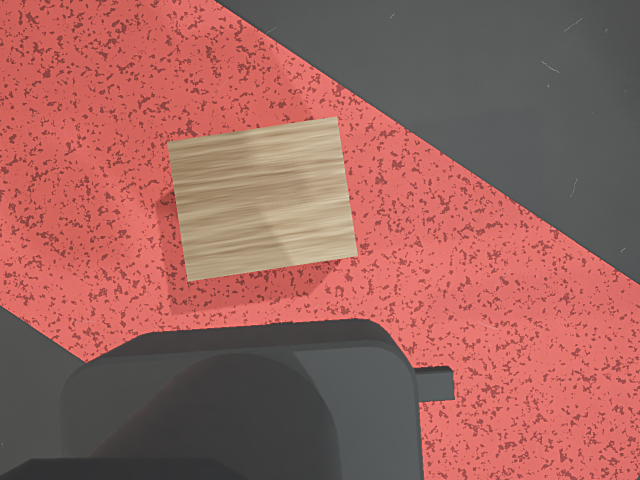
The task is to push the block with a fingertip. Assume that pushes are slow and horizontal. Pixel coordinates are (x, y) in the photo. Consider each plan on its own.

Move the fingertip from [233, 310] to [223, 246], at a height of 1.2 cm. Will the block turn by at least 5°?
Yes

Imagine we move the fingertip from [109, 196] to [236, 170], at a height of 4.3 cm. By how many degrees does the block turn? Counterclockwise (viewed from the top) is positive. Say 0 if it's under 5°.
-21

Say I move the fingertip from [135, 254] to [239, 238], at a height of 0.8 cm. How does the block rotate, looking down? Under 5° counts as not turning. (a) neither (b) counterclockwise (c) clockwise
b

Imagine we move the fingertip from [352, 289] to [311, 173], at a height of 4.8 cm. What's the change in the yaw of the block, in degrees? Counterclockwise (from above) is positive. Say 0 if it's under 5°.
37

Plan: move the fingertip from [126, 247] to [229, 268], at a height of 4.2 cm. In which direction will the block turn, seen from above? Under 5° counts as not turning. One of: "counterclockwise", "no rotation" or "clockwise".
counterclockwise
